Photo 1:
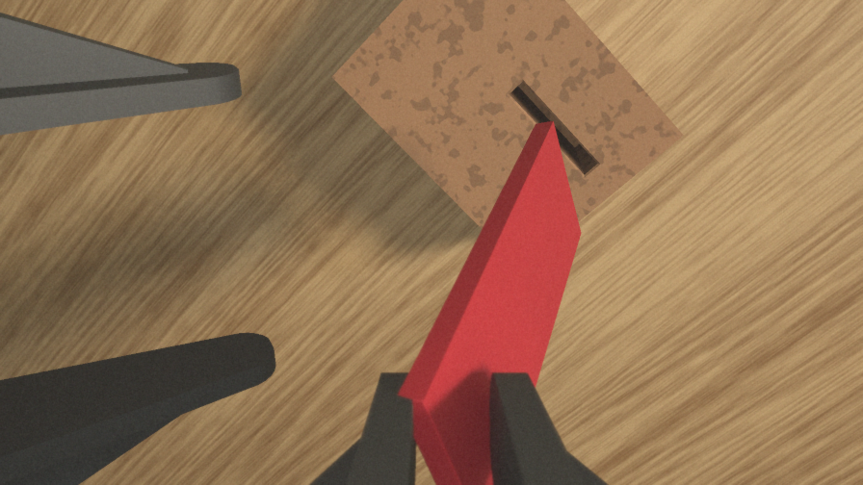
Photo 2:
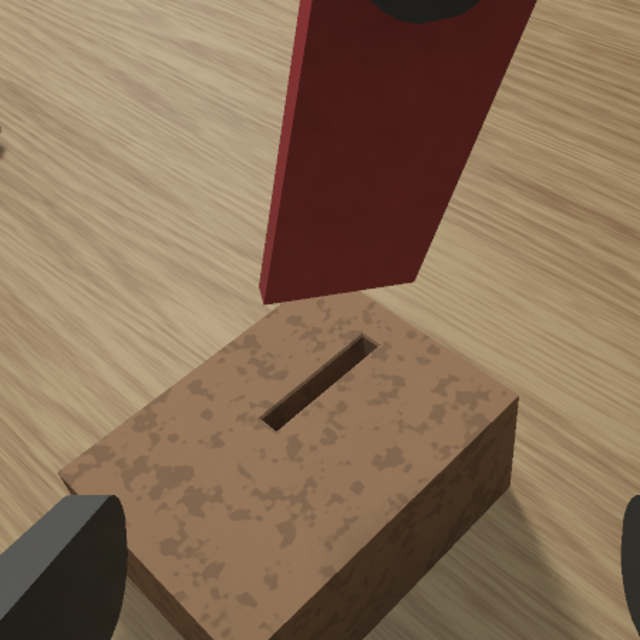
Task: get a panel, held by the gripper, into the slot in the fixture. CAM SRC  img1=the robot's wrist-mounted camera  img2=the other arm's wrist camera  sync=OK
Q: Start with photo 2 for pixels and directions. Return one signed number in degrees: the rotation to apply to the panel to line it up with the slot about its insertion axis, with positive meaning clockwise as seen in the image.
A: -29

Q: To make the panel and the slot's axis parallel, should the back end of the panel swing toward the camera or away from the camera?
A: Away

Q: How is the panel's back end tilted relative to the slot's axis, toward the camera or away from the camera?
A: Toward

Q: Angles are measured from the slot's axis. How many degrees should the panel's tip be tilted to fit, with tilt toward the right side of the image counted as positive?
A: 12°

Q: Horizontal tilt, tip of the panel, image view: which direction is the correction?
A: Right

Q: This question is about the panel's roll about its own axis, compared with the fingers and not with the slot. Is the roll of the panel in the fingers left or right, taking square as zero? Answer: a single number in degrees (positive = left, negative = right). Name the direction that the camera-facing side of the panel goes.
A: -19
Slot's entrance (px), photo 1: x=554, y=129
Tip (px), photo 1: x=559, y=180
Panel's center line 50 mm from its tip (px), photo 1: x=496, y=344
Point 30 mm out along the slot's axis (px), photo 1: x=561, y=160
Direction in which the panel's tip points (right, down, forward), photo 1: [0.32, -0.55, 0.77]
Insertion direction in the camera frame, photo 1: [0.11, -0.35, 0.93]
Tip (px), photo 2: x=337, y=285
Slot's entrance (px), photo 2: x=321, y=380
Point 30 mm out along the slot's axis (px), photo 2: x=301, y=264
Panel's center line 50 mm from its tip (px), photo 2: x=404, y=58
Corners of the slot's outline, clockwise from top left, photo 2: x=261, y=418, x=362, y=334, x=378, y=345, x=276, y=430
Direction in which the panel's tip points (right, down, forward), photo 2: [-0.17, 0.48, 0.86]
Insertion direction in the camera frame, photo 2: [0.08, 0.67, 0.74]
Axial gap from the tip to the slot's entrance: 24.6 mm
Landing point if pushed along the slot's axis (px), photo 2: x=350, y=377
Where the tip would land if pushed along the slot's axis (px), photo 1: x=553, y=152
